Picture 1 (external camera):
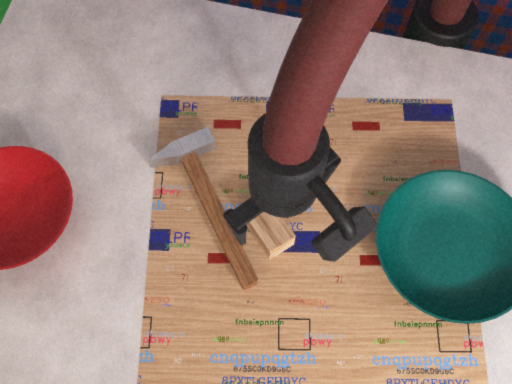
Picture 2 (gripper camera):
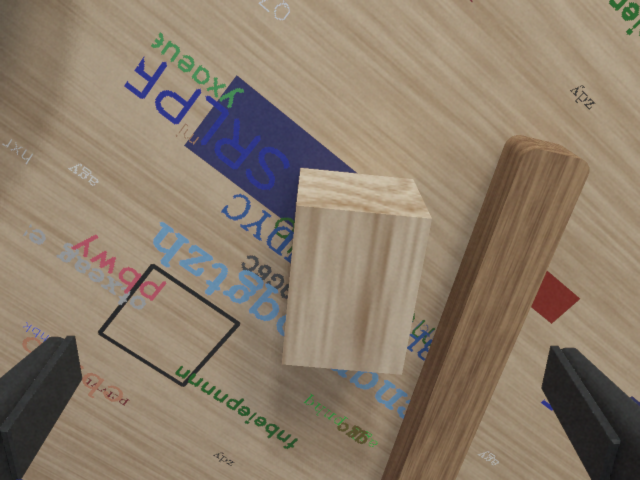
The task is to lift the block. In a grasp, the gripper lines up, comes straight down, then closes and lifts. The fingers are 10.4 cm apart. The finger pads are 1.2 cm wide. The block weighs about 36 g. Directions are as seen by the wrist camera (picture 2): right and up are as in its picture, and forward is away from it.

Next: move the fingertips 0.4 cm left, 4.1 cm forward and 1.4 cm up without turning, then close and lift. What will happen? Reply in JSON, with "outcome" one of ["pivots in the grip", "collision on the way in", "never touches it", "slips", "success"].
{"outcome": "success"}

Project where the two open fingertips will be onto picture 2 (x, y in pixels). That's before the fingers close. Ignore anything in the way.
(122, 282) and (475, 290)

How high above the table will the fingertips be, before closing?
2.4 cm

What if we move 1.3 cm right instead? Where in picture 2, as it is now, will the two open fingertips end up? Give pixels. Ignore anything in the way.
(136, 356) and (601, 366)

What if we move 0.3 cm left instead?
(65, 356) and (530, 366)

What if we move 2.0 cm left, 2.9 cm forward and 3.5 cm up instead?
(50, 207) and (429, 216)

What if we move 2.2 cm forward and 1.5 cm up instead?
(115, 281) and (511, 289)

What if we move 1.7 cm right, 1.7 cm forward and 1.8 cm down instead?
(176, 412) and (586, 420)
